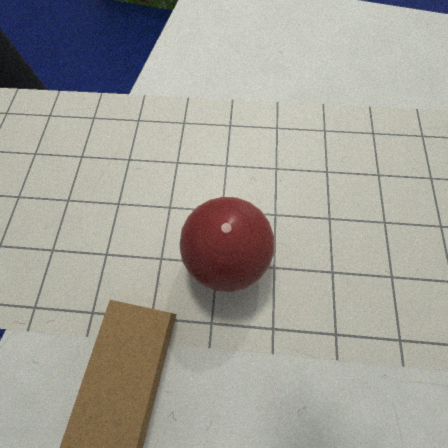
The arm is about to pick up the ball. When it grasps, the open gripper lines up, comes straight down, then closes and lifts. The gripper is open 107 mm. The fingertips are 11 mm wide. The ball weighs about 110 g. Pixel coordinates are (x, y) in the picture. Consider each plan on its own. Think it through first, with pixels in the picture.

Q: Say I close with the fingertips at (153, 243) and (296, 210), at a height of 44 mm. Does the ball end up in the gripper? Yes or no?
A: Way in: clear.
The fingers overlap it by 26 mm from their tips.
Width at the pads: 65 mm
Once gripped, the pads press on it about 20° from head-on.
Weight: about 110 g
Center of mass: (226, 243), 10 mm horizontally from the middle of where it's gripped
The pads can hold that.
Answer: Yes

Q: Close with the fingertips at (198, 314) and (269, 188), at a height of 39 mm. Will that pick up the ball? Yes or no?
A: Way in: clear.
The fingers overlap it by 30 mm from their tips.
Width at the pads: 67 mm
Once gripped, the pads press on it about 15° from head-on.
Weight: about 110 g
Center of mass: (226, 243), 8 mm horizontally from the middle of where it's gripped
The pads can hold that.
Answer: Yes
